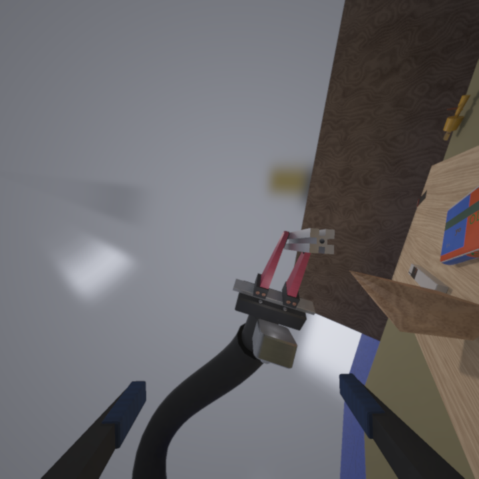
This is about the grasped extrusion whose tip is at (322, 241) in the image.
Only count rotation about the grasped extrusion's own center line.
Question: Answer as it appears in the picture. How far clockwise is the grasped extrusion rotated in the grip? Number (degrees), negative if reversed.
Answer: -12
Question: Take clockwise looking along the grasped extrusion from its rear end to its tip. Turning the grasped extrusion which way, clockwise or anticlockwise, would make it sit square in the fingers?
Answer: anticlockwise
